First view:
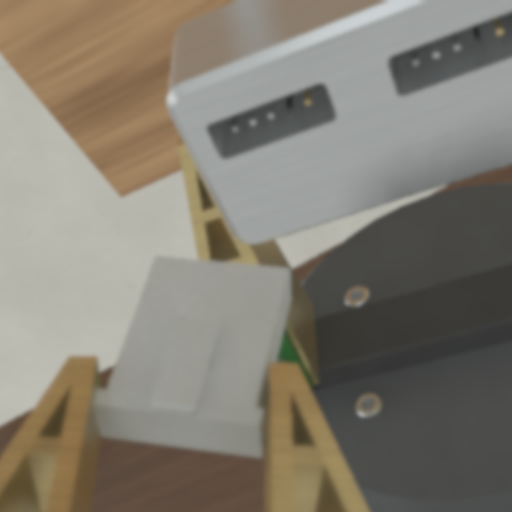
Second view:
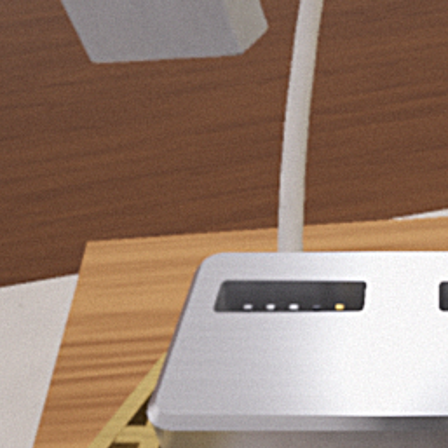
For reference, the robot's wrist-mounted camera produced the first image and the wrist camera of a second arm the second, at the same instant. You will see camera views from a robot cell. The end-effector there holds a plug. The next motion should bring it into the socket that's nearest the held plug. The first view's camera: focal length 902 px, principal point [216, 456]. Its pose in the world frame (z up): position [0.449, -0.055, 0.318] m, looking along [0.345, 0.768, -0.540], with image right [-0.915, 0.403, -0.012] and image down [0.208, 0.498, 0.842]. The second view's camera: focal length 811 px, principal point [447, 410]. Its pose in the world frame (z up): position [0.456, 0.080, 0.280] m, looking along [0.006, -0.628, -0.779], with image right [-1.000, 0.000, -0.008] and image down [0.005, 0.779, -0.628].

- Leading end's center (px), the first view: [223, 276]
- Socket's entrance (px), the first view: [271, 122]
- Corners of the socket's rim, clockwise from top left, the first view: [204, 125], [324, 81], [338, 119], [221, 161]
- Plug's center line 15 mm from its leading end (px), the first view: [192, 379]
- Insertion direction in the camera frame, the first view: [0.03, -0.80, 0.60]
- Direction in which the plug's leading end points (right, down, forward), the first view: [0.22, -0.82, 0.54]
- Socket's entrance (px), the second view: [291, 295]
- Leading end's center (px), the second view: [179, 47]
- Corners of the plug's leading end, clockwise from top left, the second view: [90, 65], [123, 39], [271, 29], [242, 56]
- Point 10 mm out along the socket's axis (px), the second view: [277, 216]
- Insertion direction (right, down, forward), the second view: [0.00, 0.68, 0.73]
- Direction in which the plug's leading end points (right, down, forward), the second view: [0.19, 0.68, 0.70]
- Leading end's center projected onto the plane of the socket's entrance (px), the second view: [238, 295]
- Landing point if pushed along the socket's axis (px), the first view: [229, 137]
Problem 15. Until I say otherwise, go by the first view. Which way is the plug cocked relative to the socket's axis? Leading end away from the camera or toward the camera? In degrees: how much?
3° toward
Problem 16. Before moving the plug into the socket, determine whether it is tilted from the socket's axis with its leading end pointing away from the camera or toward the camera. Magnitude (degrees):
3° toward
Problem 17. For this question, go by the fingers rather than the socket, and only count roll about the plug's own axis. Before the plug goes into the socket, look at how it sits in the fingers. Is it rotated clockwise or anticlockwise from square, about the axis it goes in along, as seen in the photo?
It's rotated anticlockwise from square.
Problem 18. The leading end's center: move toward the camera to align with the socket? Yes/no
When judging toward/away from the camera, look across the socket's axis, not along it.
Yes
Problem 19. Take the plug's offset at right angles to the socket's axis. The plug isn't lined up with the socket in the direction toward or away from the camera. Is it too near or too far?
Too far
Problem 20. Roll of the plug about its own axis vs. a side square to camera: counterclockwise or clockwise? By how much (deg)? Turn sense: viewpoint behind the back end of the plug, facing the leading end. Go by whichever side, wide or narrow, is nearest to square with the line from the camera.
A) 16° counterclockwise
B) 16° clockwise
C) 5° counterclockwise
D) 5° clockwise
A
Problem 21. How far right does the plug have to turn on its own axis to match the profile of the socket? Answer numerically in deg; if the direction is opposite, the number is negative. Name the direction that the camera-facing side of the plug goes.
-19
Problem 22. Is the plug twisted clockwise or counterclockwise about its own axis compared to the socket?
Clockwise
